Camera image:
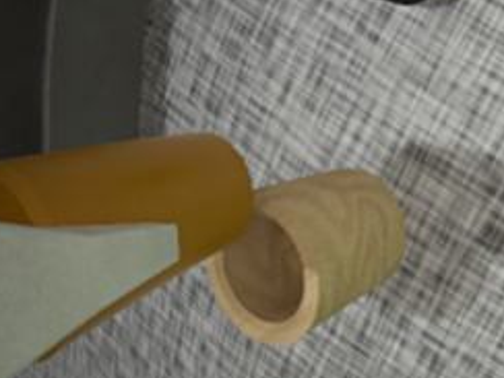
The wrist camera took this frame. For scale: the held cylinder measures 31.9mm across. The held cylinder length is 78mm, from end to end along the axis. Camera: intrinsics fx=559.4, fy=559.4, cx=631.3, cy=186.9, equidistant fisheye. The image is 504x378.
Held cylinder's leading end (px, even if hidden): [207, 191]
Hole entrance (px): [256, 271]
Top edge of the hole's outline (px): [239, 215]
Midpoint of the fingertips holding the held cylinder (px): [93, 235]
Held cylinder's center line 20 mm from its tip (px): [169, 203]
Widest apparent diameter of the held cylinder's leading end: 104 px
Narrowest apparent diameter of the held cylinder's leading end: 81 px
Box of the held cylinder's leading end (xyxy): [167, 138, 250, 241]
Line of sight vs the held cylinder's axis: 31.3°
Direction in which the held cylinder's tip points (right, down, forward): [-0.23, -0.14, 0.96]
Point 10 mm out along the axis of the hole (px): [234, 281]
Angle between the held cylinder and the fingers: 14.1°
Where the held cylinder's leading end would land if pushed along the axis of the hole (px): [229, 186]
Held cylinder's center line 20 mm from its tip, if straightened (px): [153, 203]
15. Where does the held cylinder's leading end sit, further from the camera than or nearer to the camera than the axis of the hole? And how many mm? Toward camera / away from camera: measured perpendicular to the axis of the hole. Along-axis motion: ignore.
0.9 mm further
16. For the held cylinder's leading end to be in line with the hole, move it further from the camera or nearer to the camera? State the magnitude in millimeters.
0.9 mm nearer
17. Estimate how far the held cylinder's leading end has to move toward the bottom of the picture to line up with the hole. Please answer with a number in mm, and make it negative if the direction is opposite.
25.1
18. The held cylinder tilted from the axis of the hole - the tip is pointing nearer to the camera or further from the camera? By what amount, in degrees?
15.9° further
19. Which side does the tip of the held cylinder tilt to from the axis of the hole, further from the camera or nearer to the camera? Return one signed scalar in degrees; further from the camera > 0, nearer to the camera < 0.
15.9
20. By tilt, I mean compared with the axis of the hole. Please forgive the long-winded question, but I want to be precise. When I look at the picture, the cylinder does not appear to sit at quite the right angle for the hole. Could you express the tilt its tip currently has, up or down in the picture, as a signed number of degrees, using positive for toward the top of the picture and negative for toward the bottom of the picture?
+4.2°
